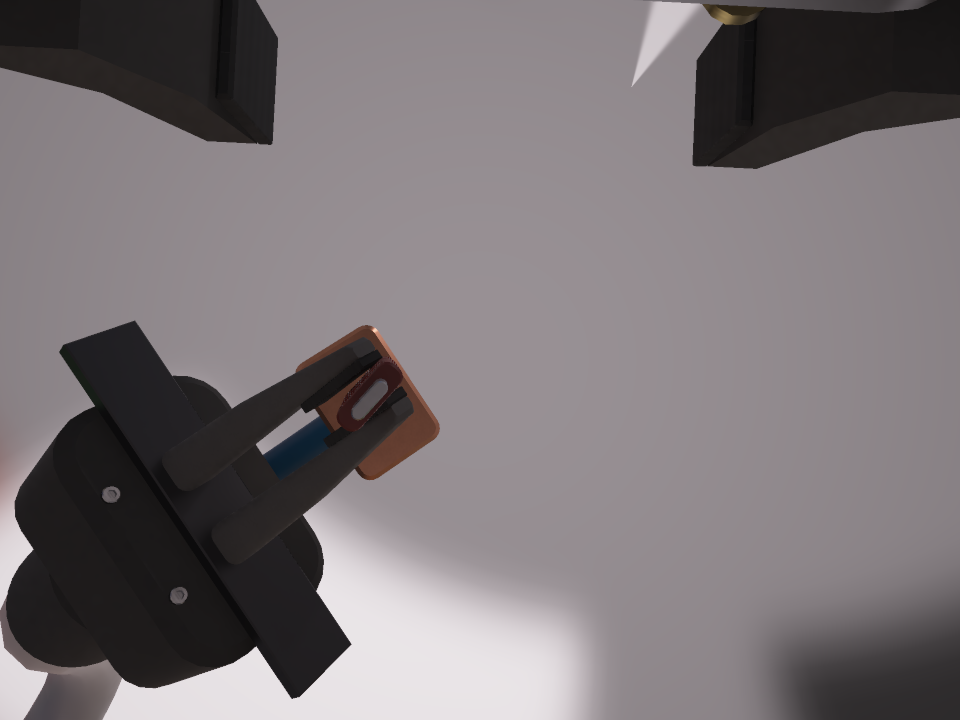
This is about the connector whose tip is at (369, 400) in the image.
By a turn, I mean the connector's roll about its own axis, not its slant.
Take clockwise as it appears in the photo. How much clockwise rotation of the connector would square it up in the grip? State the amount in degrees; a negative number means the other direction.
15
